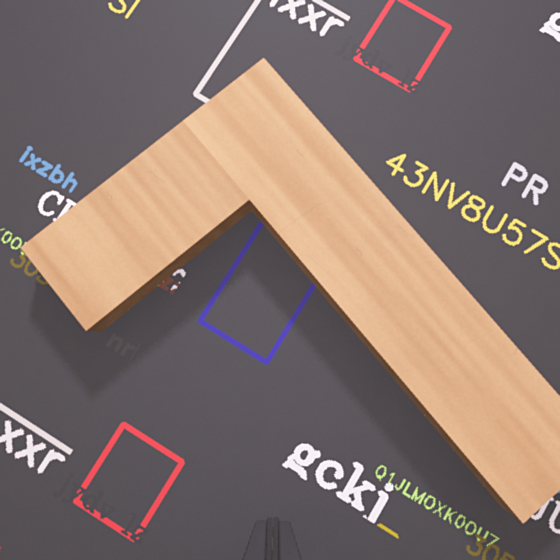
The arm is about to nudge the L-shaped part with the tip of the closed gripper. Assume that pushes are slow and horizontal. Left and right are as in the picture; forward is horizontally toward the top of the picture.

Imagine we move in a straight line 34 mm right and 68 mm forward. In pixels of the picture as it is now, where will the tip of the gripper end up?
[396, 272]

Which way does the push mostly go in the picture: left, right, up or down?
up

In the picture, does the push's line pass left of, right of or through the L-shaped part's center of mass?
Right of it

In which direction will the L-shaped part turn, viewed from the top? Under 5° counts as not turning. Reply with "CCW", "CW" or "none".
CCW
